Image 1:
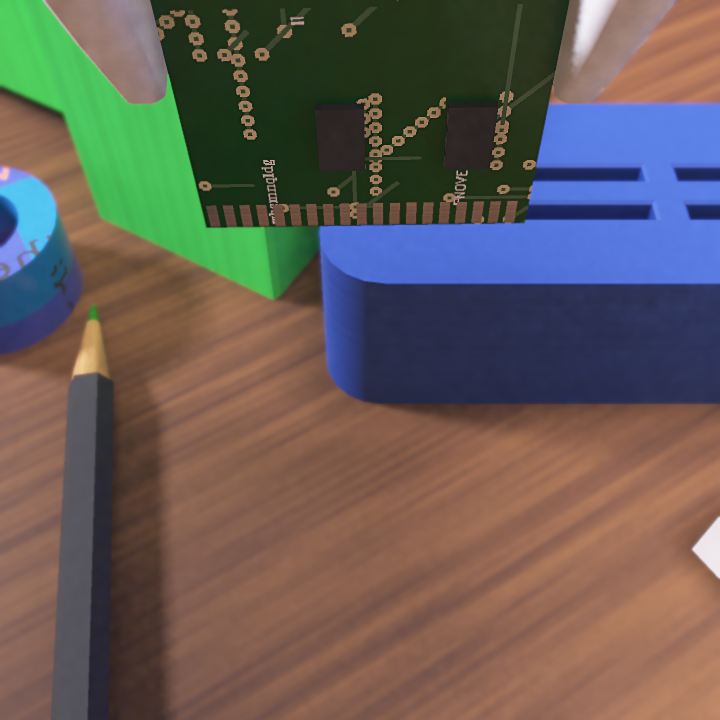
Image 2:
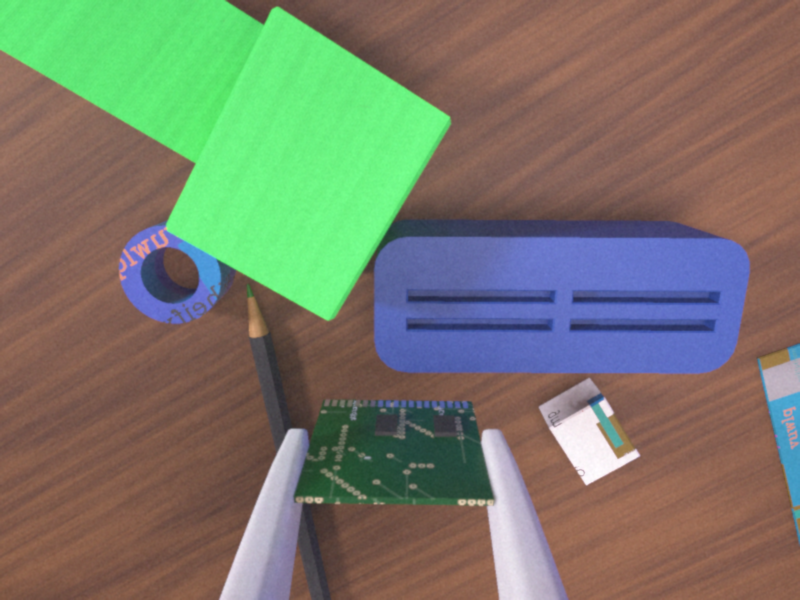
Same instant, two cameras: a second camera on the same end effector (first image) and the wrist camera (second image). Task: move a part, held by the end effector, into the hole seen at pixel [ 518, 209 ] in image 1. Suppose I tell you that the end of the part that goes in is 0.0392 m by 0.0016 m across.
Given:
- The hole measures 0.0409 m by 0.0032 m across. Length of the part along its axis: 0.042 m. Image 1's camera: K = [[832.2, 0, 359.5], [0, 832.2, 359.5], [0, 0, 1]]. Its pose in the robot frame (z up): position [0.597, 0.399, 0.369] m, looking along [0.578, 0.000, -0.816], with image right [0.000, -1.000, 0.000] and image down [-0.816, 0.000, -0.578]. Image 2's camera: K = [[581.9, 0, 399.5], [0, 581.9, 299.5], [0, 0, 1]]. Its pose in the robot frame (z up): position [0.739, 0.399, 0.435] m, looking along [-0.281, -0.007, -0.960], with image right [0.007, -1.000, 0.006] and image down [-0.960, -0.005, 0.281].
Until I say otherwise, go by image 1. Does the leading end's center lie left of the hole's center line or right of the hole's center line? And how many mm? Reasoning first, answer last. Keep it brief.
Leading end at (365,222), hole at (518,209)
Gap along the axis ≈ 14.5 mm
Pushed straight in, it lands at (364,296)
Its miss has a component of 142.4 px left
Scale that way ≈ 6.98 px/mm
Offset = 142.4 / 6.98 = 20.4 mm
Answer: left, 20.4 mm
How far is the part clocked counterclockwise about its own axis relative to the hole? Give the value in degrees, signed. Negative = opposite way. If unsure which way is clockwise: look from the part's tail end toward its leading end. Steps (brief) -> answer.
Across its leading end, its midline runs from (207,224) to (523,219)
Matched to the hole, that would run from (207,224) to (523,219)
So it's rolled about 0°
Answer: 0
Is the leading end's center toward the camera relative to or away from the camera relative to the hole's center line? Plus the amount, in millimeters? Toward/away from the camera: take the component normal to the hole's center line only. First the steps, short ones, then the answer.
Image 1: leading end at (365,222), hole at (518,209)
Image 2: leading end at (397,402), hole at (480,325)
Let g be the gap along the axis, d the offset away from image 1's camera, and s the offset to the right in image 1
s ≈ -20.4 mm
In image 1 it looks -4.8 mm out along the axis: 0.73 g + 0.68 d + 0.08 s = -4.8
In image 2 it looks 10.5 mm out along the axis: 0.35 g - 0.79 d + 0.51 s = 10.5
Solving: g = 14.4 mm, d = -20.1 mm
Answer: toward, 20.1 mm
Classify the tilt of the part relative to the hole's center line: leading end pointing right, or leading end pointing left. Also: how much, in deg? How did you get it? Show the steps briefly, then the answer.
Leading end at (365,222)
20 mm back along its center line: (361,86)
If it were straight, that would be at (366,85)
The difference has a component of 3.7 px left
At about 9.54 px/mm, that's 3.7 / 9.54 = 0.4 mm
Its tail end leans asin(0.4 / 20) = 1° that way, so its leading end points right
Answer: right, 1°
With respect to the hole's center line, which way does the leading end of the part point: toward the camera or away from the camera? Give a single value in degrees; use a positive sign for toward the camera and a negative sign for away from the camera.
-1
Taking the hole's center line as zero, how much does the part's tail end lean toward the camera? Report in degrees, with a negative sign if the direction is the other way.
1
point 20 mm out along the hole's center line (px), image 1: (542,98)
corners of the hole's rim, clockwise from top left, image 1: (382,202), (653,202), (657,217), (382,217)
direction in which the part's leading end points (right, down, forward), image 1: [0.02, 0.57, 0.82]
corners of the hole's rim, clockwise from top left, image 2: (407,319), (553,319), (552,330), (407,330)
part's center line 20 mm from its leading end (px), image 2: (395,442)
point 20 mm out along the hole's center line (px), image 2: (491,351)
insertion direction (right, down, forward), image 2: [-0.01, -0.28, 0.96]
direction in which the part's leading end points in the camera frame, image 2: [0.02, -0.29, 0.96]
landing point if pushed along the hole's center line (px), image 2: (397,380)
